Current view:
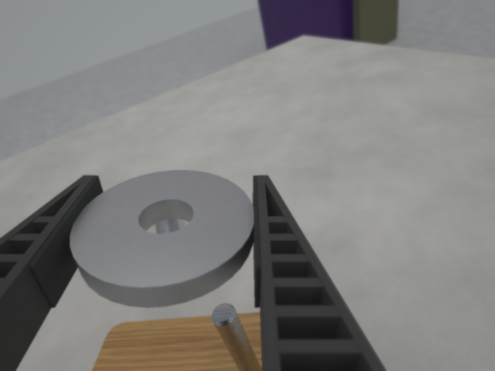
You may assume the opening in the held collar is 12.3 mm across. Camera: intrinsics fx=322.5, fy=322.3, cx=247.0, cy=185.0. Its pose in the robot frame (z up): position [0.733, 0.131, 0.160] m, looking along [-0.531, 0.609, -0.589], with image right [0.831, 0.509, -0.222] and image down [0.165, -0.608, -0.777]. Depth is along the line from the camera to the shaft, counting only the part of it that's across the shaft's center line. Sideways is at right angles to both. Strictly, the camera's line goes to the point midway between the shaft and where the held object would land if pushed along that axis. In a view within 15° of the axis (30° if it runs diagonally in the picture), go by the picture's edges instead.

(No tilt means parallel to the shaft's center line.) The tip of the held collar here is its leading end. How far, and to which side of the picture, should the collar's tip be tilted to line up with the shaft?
13° to the right
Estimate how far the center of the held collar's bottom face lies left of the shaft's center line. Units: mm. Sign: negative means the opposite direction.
3
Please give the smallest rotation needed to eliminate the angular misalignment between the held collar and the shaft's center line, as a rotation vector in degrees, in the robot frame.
[10, -9, 0]
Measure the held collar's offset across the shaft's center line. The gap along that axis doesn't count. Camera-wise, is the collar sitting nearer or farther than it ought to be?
nearer
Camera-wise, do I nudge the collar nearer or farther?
farther
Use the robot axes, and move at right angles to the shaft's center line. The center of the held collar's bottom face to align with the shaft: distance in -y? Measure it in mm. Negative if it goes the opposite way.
-3
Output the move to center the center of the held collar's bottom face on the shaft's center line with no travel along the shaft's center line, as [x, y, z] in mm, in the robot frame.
[1.0, 3.0, 0.0]
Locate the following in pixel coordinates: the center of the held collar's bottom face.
(169,235)
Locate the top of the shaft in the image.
(222,312)
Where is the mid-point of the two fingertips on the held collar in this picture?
(178,194)
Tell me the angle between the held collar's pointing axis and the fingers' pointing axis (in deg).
90°
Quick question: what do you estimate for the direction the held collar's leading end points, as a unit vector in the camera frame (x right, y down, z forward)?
[0.00, 0.83, 0.56]
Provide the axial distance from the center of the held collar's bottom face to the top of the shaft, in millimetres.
38 mm
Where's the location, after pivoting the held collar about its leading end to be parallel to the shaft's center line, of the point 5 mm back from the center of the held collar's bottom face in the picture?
(162,220)
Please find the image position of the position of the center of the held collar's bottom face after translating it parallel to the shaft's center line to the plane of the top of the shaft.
(214,319)
